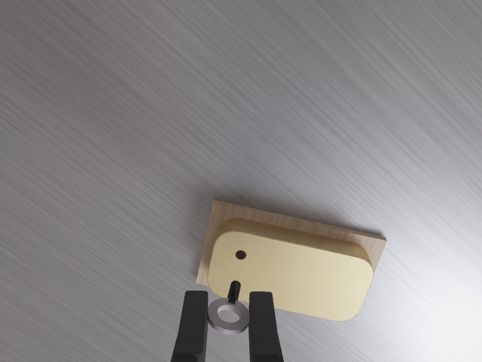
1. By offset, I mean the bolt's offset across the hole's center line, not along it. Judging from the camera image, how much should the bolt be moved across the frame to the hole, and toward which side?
0.7 mm toward the right
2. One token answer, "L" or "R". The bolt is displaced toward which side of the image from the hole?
L
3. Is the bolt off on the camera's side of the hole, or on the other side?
the other side
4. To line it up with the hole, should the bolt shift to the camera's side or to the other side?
the camera's side
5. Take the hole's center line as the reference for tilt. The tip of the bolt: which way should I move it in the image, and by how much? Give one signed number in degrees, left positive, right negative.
5°
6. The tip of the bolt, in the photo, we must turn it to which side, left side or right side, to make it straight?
left
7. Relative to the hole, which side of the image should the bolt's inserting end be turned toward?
Left
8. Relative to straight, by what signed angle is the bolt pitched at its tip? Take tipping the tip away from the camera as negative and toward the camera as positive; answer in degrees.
+3°
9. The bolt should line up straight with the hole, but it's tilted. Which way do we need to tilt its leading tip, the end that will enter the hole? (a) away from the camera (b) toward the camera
a
